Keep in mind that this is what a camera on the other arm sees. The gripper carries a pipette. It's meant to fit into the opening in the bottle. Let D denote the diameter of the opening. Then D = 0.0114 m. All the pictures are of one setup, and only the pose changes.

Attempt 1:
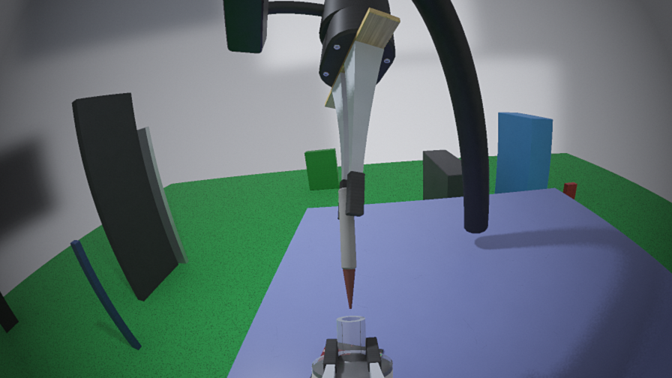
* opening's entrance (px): (350, 318)

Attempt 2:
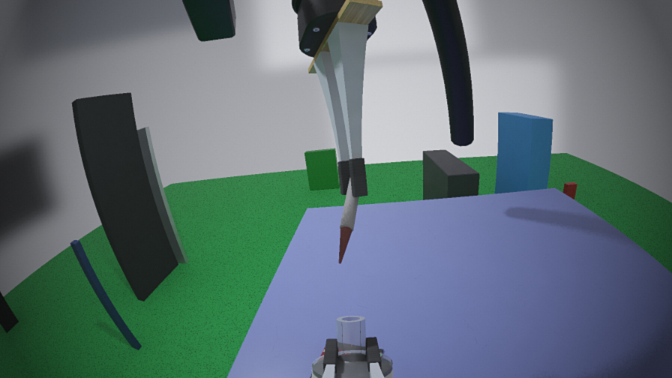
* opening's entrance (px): (350, 318)

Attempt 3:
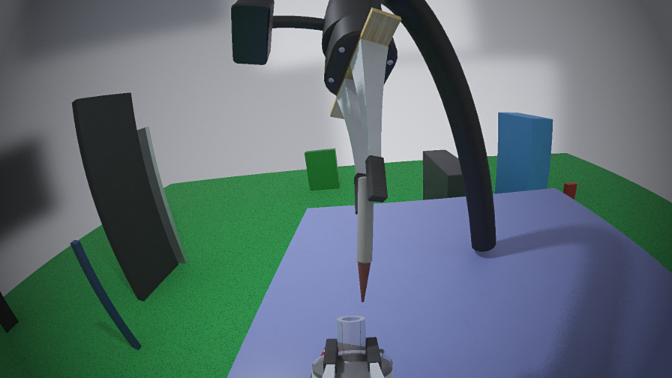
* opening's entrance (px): (350, 318)

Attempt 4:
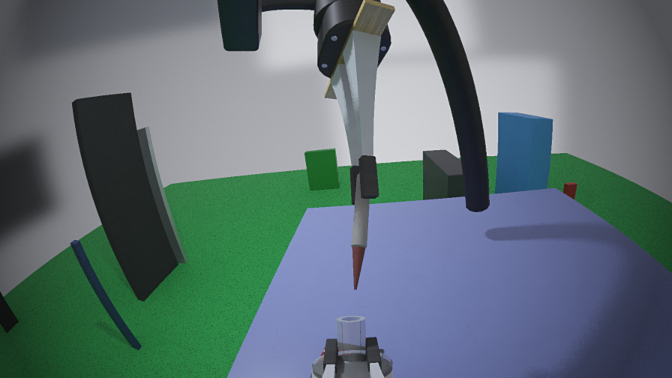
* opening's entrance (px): (350, 318)
